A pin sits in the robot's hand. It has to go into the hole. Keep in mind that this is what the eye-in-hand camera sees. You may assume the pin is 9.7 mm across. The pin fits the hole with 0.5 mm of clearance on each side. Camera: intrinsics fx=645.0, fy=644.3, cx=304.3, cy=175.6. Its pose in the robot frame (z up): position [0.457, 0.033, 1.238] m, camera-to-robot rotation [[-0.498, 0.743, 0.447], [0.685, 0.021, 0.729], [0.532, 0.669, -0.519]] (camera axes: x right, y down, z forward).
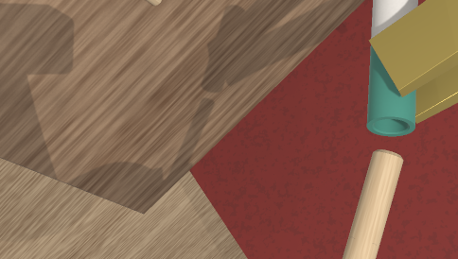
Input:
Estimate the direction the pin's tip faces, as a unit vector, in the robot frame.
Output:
[-0.80, 0.25, -0.54]
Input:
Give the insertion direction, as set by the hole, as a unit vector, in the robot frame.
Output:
[-0.59, 0.28, -0.76]
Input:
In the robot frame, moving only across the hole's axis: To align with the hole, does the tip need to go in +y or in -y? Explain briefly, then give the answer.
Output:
Move right ≈ 0.3 mm, along [-0.53, 0.59, 0.62]
Move away from the camera ≈ -2.6 mm, along [0.62, 0.76, -0.20]
y: 0.3 × 0.59 + -2.6 × 0.76 = -1.8 mm
So: -y
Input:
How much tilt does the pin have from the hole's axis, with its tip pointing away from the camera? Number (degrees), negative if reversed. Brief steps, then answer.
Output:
If it were straight, the pin would be seen about 68° from end-on
It's seen about 80° from end-on
Its tail end leans 80 - 68 = 12° away from the camera, so its tip points toward the camera
So: -12
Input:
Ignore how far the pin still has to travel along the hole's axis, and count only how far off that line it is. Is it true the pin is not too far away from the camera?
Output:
No
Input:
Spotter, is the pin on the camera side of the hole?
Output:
No
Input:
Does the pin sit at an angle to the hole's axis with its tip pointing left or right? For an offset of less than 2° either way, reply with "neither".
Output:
right
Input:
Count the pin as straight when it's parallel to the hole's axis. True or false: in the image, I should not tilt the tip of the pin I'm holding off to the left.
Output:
False
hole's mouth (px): [390, 126]
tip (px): [389, 153]
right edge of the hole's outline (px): [408, 127]
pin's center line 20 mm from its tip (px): [371, 214]
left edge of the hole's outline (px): [373, 126]
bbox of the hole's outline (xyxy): [373, 119, 408, 133]
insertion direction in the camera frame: [0.08, -0.94, 0.33]
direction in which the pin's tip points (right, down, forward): [0.28, -0.95, 0.10]
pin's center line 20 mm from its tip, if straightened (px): [386, 214]
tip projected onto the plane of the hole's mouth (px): [389, 130]
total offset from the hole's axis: 2.6 mm
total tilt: 18°
